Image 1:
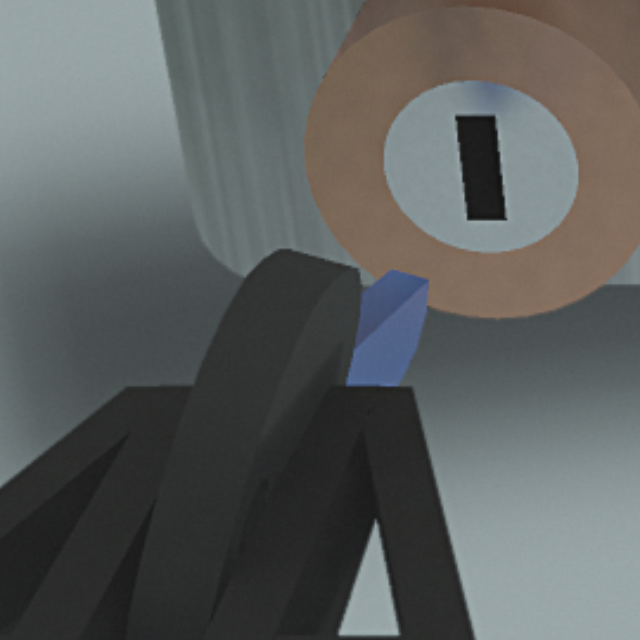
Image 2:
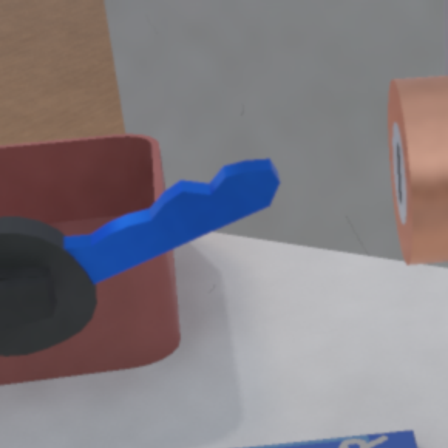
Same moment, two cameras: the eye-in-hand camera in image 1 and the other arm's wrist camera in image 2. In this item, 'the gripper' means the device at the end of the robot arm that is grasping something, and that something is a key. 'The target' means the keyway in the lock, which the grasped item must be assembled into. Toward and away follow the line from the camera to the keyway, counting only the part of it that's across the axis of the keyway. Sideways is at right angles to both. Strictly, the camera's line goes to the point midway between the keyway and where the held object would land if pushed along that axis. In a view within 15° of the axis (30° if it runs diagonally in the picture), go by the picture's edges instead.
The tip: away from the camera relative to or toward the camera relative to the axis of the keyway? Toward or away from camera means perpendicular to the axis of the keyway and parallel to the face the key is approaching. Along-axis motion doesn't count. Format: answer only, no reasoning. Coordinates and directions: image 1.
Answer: away

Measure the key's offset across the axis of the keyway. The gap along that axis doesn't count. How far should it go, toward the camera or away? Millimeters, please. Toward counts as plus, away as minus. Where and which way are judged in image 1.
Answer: +3.7 mm
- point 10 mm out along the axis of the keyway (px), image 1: (456, 235)
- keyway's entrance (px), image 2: (399, 173)
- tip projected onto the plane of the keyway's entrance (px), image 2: (401, 160)

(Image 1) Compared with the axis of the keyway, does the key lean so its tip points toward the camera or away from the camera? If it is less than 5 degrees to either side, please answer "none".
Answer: away

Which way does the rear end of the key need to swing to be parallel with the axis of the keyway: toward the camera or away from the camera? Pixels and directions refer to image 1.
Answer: away

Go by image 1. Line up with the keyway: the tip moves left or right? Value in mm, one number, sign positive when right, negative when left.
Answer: 1.2

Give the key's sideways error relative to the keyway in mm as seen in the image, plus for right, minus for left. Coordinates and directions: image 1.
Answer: -1.2 mm
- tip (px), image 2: (275, 170)
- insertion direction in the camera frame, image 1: [0.01, -0.48, 0.88]
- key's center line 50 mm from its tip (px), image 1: (202, 522)

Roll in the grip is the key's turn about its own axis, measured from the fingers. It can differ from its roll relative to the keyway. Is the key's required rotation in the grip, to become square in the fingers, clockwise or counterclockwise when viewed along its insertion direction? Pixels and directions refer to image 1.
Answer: Counterclockwise

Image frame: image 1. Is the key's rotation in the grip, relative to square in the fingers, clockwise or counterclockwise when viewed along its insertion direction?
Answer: Clockwise
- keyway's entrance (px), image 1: (481, 168)
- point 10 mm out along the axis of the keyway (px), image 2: (328, 179)
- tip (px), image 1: (402, 325)
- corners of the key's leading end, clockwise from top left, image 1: (388, 303), (426, 313), (416, 348), (379, 338)

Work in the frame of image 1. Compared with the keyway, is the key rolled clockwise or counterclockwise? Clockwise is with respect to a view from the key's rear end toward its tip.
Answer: clockwise
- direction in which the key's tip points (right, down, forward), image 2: [0.92, -0.38, -0.11]
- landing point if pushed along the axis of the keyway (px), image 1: (450, 202)
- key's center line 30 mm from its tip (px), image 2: (81, 257)
